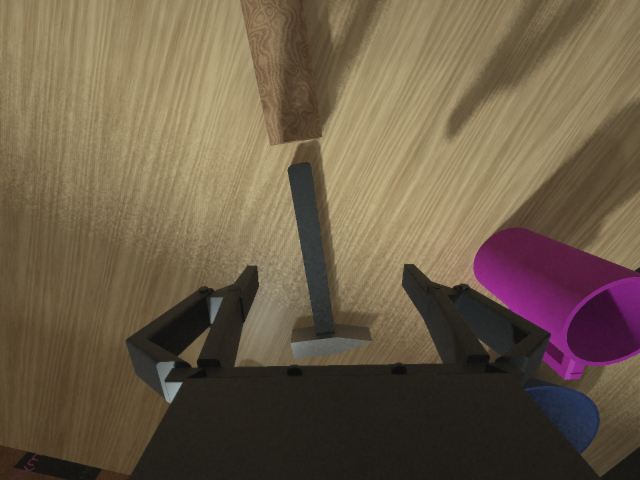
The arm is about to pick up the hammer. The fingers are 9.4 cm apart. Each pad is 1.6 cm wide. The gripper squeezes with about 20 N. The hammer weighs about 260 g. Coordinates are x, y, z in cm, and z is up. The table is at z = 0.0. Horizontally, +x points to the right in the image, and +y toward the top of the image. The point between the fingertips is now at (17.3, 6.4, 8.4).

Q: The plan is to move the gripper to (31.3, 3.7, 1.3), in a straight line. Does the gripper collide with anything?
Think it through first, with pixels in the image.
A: Path of the gripper's tip: (330, 275) to (473, 264)
Height above the table: 8.4 cm to 1.3 cm
After 8.2 cm, a finger hits the mug at (568, 316).
Answer: Yes

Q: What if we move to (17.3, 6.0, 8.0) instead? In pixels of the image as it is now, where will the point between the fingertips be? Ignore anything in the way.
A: (330, 278)

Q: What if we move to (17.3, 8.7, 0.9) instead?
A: (326, 212)
